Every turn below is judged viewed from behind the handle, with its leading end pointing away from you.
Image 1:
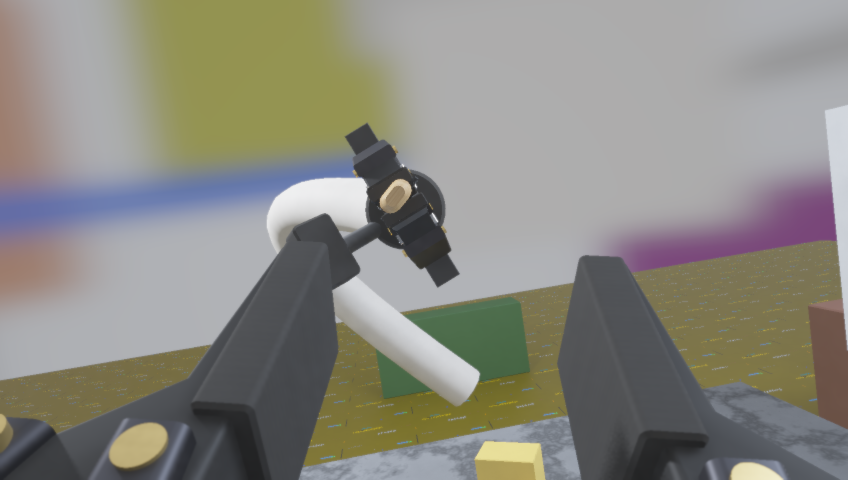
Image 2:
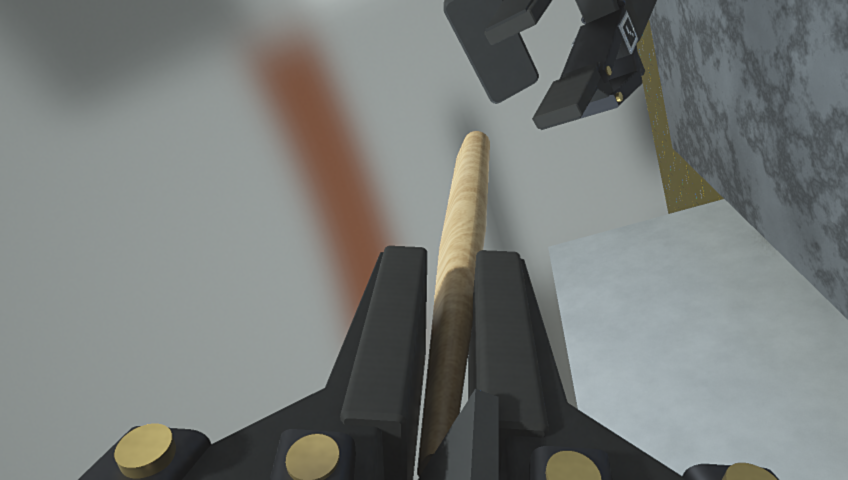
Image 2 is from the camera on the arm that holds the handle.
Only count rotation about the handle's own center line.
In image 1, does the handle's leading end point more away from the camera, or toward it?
toward

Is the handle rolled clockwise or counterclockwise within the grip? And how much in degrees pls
clockwise, 20°
